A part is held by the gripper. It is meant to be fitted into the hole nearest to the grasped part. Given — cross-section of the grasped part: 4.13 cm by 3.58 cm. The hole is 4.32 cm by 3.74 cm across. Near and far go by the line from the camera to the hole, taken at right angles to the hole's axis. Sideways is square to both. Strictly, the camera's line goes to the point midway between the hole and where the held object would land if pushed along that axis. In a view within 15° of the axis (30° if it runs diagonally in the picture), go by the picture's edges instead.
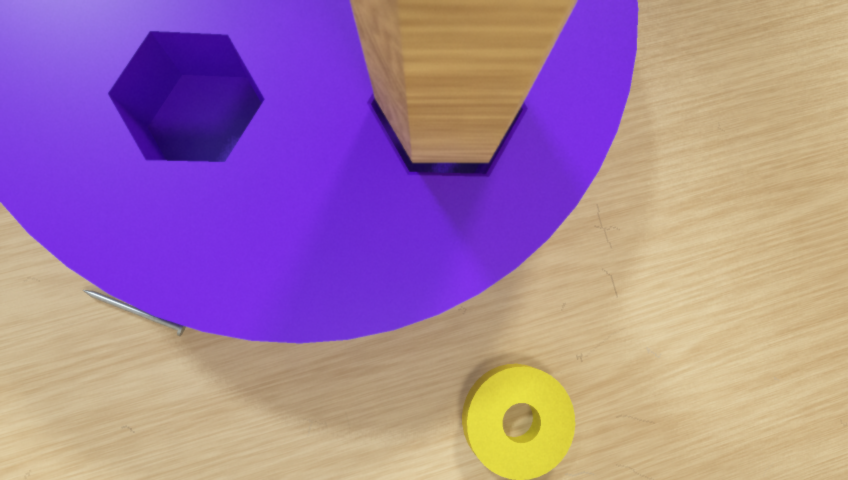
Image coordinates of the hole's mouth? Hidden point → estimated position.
(448,105)

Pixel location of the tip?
(450,98)

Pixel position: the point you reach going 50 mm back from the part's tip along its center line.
(460,25)

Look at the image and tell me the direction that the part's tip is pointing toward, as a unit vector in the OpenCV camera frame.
[0.00, 0.08, 1.00]

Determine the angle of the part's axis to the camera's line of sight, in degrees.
17°

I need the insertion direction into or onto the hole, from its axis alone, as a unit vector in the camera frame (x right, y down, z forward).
[-0.13, 0.08, 0.99]

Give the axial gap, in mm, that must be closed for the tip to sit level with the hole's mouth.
2.6 mm

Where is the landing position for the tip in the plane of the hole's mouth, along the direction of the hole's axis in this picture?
(448,101)

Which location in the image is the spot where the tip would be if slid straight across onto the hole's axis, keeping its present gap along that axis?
(450,103)

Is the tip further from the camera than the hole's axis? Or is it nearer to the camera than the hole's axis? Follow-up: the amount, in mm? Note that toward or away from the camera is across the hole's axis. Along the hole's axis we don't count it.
Further, 1.1 mm

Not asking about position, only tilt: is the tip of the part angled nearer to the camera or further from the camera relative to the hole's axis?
Further

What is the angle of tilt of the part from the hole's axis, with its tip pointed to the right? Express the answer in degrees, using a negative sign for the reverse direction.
6

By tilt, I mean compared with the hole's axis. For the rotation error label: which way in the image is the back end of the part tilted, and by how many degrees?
Left, 6°

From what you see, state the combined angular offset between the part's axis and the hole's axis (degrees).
7°
